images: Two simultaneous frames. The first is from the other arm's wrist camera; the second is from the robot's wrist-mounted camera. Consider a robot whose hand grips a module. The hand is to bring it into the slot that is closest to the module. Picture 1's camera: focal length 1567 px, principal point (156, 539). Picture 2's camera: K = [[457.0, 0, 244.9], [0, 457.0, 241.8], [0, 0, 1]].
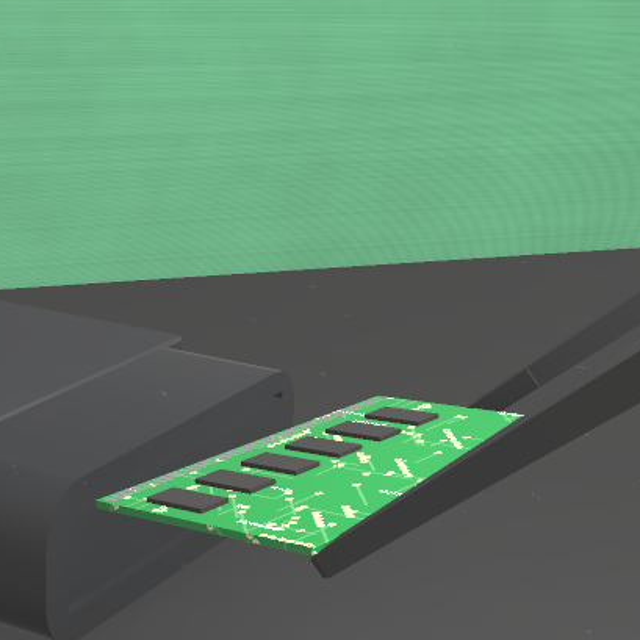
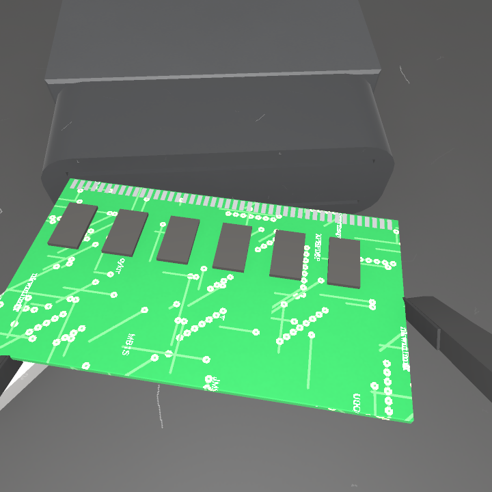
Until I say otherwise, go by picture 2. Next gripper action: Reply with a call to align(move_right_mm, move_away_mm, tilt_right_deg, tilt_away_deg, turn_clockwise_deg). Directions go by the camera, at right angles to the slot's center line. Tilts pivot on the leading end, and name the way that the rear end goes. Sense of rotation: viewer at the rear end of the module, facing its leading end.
align(-1.3, 3.0, 13, 8, 0)
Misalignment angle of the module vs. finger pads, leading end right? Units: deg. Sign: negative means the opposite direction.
16
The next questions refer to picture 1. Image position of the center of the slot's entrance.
(187, 448)
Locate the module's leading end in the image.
(249, 446)
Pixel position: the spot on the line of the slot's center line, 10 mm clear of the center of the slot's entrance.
(227, 457)
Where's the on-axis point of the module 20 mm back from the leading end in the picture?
(322, 459)
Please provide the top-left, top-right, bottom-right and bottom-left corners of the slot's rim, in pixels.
(76, 506), (278, 392), (278, 400), (76, 515)
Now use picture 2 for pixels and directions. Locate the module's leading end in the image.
(229, 200)
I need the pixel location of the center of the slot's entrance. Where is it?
(223, 167)
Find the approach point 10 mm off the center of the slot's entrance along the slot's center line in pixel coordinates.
(224, 194)
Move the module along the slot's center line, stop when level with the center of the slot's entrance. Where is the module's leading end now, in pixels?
(227, 161)
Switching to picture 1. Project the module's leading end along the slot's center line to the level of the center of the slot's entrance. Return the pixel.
(191, 433)
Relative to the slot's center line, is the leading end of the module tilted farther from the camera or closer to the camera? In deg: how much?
15 degrees farther
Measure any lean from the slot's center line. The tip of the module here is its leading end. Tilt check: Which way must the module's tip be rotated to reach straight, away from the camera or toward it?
The tip must be rotated 15° toward the camera.
